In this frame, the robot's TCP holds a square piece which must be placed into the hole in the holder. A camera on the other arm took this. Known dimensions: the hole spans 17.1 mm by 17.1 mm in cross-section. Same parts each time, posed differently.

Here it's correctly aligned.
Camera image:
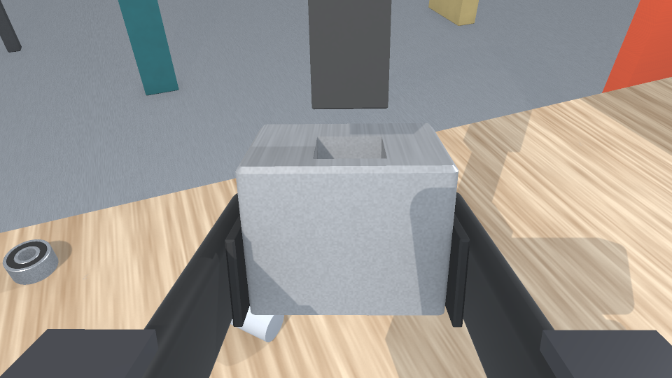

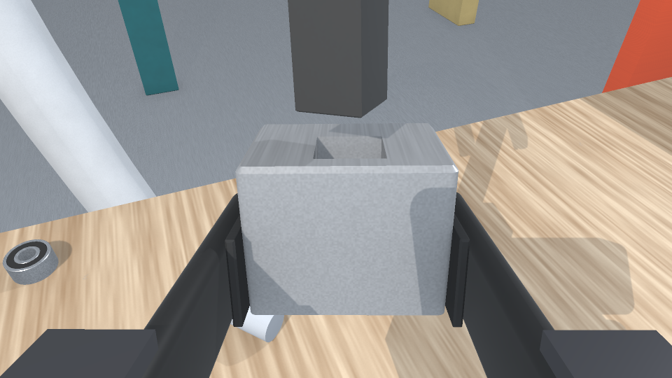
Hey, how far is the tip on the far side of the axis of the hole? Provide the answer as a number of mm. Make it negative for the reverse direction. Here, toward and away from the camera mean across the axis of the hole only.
+2.0
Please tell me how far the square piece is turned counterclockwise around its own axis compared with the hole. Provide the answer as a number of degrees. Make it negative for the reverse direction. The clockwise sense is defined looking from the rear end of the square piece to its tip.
-24
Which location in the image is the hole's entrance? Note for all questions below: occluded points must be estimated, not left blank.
(349, 146)
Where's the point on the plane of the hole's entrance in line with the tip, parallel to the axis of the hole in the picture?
(343, 144)

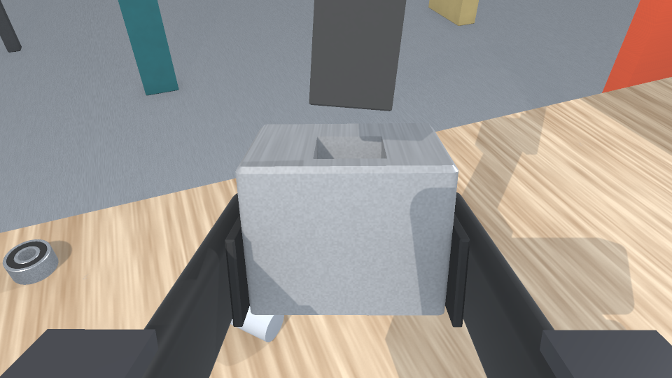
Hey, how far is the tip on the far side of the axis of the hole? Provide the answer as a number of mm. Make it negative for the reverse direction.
-8.3
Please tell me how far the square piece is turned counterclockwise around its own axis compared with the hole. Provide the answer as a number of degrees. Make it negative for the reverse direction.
0
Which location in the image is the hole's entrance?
(349, 146)
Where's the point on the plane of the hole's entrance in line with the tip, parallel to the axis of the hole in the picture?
(350, 158)

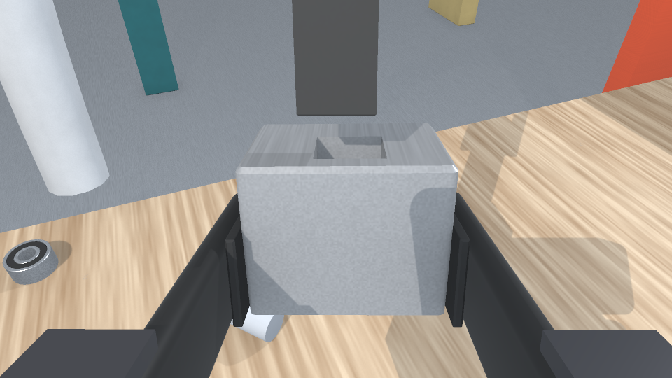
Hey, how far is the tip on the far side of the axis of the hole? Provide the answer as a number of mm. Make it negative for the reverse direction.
-5.3
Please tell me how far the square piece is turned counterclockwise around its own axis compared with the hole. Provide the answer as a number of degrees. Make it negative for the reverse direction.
-1
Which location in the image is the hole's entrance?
(349, 146)
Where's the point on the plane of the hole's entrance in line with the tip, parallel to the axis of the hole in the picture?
(338, 154)

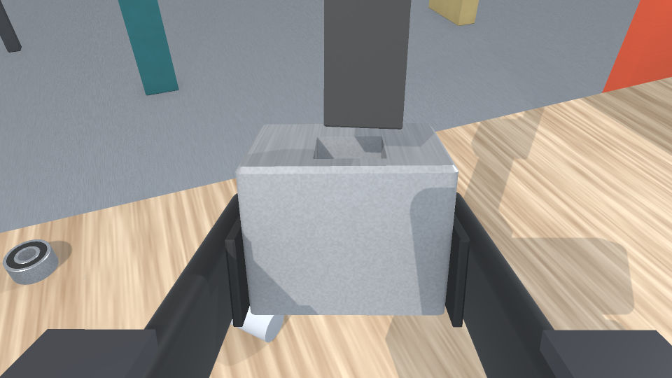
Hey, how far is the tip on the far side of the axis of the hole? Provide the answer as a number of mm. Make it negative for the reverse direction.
-4.7
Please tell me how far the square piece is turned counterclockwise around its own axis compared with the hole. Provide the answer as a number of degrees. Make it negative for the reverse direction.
-5
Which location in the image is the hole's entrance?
(349, 146)
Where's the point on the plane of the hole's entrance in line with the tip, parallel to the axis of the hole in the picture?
(364, 153)

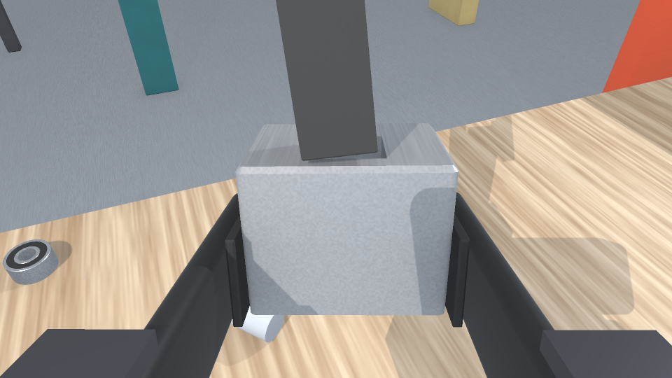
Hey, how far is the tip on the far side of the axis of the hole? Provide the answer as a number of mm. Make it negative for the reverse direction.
-5.3
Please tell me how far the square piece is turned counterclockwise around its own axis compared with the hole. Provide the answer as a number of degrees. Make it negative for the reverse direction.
+1
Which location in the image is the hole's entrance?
(349, 146)
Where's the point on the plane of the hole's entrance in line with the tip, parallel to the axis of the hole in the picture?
(339, 153)
